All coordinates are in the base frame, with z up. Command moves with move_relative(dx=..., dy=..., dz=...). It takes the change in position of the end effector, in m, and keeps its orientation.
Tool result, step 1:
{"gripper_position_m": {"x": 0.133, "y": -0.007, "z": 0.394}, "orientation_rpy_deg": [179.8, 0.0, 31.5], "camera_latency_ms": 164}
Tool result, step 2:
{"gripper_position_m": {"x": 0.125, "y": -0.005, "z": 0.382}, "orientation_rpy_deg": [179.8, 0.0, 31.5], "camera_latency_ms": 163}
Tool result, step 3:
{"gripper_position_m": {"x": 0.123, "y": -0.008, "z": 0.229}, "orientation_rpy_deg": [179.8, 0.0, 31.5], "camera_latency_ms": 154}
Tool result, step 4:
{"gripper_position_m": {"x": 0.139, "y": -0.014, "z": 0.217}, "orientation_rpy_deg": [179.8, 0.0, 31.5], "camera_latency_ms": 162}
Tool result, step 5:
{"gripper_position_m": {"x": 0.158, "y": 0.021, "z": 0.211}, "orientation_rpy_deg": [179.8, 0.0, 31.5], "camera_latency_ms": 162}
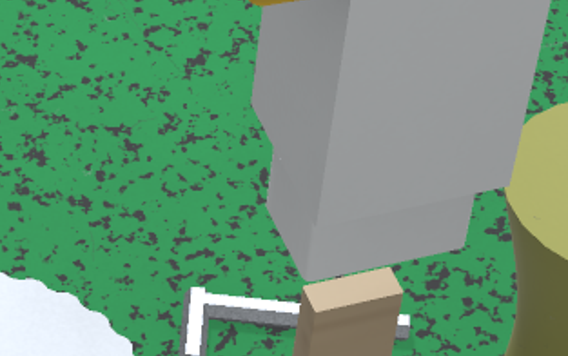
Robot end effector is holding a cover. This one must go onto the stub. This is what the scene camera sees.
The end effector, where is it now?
{"x": 0.158, "y": 0.021, "z": 0.211}
